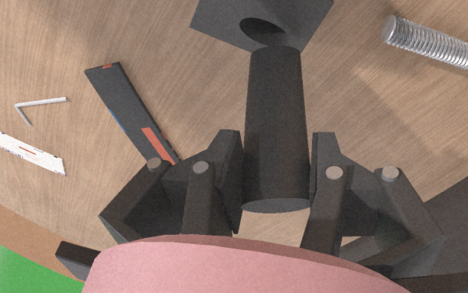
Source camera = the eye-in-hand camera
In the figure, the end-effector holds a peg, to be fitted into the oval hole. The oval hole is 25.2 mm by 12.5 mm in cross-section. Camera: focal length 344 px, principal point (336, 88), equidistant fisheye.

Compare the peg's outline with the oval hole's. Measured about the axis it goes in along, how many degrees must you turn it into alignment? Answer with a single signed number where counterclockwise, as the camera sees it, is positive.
-30 degrees
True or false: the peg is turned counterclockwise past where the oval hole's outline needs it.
True
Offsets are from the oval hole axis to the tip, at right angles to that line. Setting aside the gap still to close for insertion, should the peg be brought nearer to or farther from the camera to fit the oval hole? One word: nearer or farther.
nearer
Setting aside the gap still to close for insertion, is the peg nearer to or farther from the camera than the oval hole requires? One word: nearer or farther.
farther
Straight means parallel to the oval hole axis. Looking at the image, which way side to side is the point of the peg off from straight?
Left
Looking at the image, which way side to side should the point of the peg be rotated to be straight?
Right
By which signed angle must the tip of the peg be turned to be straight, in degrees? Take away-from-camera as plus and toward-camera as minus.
+2°
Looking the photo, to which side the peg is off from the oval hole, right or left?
Right
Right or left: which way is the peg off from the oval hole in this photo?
It's off to the right.
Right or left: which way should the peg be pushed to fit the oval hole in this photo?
It should be pushed to the left.
